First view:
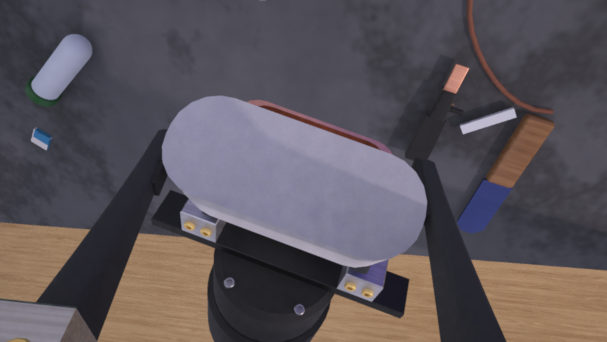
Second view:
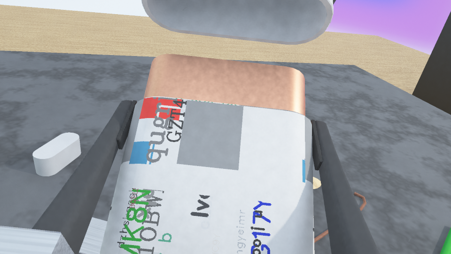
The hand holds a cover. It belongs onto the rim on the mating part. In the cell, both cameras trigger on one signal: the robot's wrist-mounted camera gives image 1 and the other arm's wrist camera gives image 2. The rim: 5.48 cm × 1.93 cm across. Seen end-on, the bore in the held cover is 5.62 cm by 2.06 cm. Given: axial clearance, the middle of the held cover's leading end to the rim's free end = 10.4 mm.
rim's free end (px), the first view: (311, 147)
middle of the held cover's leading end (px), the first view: (291, 198)
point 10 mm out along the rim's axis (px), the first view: (313, 135)
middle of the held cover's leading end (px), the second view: (236, 13)
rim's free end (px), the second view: (227, 76)
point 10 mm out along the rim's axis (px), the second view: (230, 53)
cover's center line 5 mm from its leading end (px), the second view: (237, 2)
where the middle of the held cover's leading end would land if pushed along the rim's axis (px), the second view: (233, 40)
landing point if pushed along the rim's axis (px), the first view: (290, 206)
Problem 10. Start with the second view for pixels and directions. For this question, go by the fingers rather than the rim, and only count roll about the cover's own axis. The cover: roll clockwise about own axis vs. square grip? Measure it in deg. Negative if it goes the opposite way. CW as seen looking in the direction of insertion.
+14.0
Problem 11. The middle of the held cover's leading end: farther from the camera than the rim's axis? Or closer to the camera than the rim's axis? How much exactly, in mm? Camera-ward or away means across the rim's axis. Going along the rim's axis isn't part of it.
20 mm closer
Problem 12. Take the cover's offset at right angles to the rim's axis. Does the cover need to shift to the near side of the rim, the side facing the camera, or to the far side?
far
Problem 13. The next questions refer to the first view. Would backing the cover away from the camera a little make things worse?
No
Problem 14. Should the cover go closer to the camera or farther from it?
Farther
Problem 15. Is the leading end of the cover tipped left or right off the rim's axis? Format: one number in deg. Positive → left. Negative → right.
0.0
